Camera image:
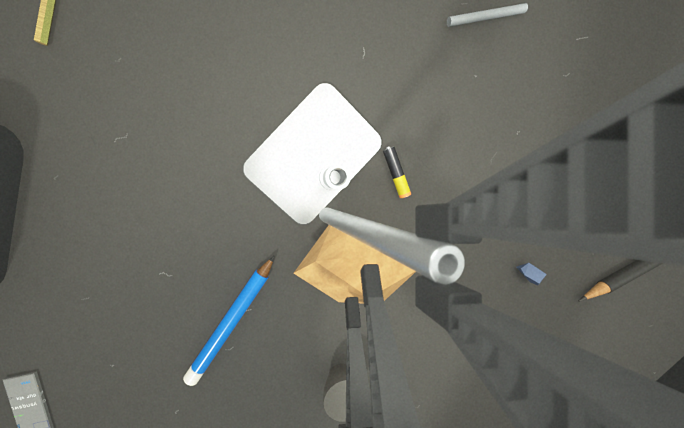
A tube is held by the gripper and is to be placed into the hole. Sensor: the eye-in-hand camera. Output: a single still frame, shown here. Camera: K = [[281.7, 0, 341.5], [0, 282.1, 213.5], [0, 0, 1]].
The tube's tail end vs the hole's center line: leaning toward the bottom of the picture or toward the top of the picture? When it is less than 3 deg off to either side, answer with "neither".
neither

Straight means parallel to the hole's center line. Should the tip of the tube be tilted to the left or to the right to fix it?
The tip should be tilted to the right.

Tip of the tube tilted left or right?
Left

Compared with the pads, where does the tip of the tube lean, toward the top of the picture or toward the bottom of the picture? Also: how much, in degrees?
up, 5 deg

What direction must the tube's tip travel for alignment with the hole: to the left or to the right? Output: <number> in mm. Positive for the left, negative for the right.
-9.2

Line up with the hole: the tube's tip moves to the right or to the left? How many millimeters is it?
right, 9.2 mm

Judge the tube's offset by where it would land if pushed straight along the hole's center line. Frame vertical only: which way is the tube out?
Toward the bottom

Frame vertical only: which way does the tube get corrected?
Toward the top
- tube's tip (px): [326, 214]
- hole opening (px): [338, 176]
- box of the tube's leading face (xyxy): [319, 207, 333, 222]
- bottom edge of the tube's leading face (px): [326, 222]
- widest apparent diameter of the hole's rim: 15 px
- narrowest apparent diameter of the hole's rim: 15 px
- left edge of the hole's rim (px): [330, 176]
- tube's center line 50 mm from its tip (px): [348, 224]
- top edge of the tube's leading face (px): [326, 207]
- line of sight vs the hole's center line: 8 deg
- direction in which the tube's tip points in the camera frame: [-0.28, -0.09, 0.96]

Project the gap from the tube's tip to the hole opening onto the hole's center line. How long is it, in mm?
Can't tell exactly when looking along the axis: roughly 0 to 11 mm. A look from the side would help.
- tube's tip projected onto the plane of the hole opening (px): [325, 213]
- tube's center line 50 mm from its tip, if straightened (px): [336, 226]
